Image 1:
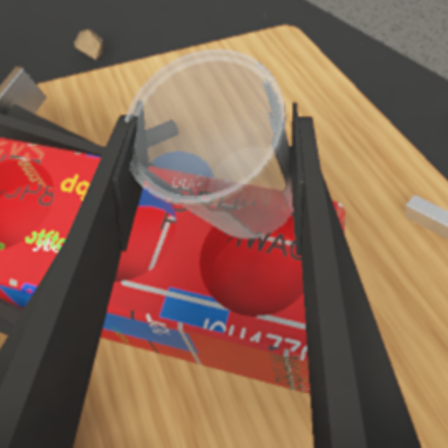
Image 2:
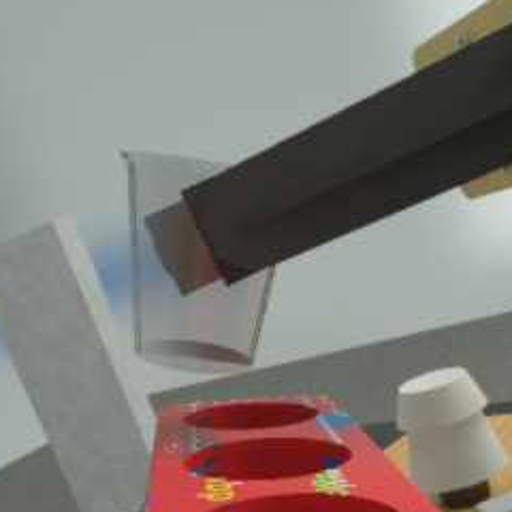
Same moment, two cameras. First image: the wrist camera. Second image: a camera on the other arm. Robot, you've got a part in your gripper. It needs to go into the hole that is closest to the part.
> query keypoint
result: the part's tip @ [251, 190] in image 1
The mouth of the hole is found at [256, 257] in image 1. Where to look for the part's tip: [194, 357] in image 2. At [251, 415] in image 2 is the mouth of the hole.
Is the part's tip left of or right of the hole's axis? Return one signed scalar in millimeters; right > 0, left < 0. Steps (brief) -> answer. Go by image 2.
Leading end at [194, 357], hole at [251, 415]
Gap along the axis ≈ 17.6 mm
Pushed straight in, it lands at [199, 421]
Its miss has a component of 52.3 px left
Scale that way ≈ 3.63 px/mm
Offset = 52.3 / 3.63 = 14.4 mm
Final answer: -14.4
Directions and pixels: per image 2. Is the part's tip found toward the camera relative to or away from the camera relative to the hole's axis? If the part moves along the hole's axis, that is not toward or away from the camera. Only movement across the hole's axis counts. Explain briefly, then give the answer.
Image 2: leading end at [194, 357], hole at [251, 415]
Image 1: leading end at [251, 190], hole at [256, 257]
Let g be the gap along the axis, d the offset away from image 2's camera, and s the offset to the right in image 2
s ≈ -14.4 mm
In image 2 it looks 16.4 mm out along the axis: 0.98 g + 0.2 d + 0.01 s = 16.4
In image 1 it looks 3.4 mm across the axis (right is positive): 0.87 d - 0.49 s = 3.4
Solving: g = 17.7 mm, d = -4.2 mm
Final answer: toward
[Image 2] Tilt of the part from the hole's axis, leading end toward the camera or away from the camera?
away
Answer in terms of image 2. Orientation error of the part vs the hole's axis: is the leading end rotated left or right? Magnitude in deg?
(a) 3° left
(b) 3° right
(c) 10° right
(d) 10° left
d
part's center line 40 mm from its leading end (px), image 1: [212, 136]
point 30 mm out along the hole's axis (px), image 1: [246, 214]
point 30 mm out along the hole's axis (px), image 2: [245, 307]
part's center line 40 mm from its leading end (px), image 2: [209, 204]
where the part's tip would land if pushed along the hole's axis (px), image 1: [256, 215]
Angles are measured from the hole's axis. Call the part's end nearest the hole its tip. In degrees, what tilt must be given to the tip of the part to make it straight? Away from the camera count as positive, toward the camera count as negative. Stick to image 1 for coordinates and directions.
-6°
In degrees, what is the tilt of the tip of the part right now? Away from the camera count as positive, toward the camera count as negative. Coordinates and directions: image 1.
+6°
